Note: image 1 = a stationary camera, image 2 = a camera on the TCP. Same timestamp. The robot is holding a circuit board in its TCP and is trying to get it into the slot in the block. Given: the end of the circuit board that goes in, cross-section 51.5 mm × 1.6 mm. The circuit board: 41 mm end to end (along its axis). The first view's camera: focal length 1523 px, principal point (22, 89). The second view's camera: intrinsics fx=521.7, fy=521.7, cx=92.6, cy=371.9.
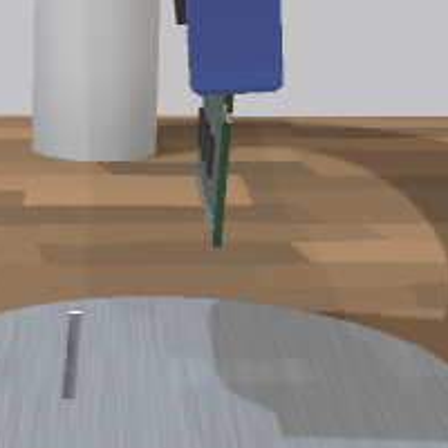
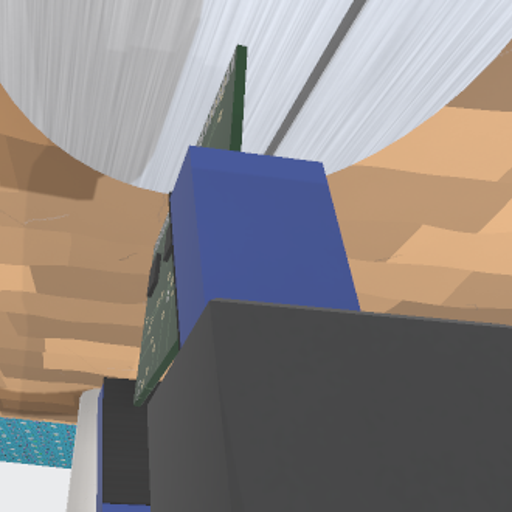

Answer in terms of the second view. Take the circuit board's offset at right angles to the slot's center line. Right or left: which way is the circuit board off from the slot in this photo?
It's off to the left.

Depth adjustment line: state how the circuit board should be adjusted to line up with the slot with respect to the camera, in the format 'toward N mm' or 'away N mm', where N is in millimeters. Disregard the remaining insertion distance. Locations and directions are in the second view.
away 10.5 mm

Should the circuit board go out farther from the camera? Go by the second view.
Yes

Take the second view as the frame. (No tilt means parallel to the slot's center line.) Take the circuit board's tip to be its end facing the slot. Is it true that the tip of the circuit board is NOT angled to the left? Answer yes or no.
yes

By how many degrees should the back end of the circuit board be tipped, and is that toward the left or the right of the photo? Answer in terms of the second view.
2°, toward the right.

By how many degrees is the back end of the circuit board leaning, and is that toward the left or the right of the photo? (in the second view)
2°, toward the left.
